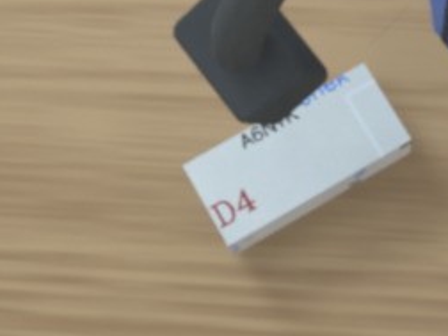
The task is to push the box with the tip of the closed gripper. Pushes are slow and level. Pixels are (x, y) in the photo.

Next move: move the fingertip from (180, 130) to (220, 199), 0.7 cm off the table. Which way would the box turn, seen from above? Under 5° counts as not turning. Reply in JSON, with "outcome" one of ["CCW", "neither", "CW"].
{"outcome": "CCW"}
